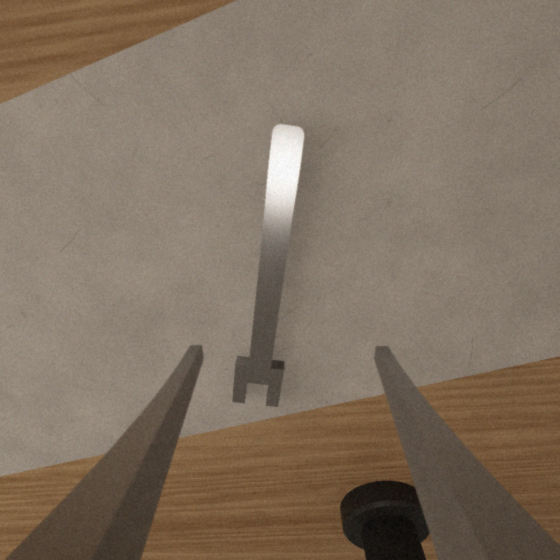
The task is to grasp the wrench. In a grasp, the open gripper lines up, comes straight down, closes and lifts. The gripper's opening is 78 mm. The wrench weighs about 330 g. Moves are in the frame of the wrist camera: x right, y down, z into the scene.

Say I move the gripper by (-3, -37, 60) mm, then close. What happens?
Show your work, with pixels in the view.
Open fingertips: (221, 273) and (342, 273)
Their height above the table: 15 mm
Way in: clear.
Between the pads: nothing. They close 5 mm short of it.
Answer: The fingers miss it, and close on air.

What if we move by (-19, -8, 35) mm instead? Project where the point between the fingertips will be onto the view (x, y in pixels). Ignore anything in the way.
(252, 322)

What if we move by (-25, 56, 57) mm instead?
(246, 419)

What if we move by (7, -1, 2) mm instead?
(303, 348)

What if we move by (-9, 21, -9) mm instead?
(266, 404)
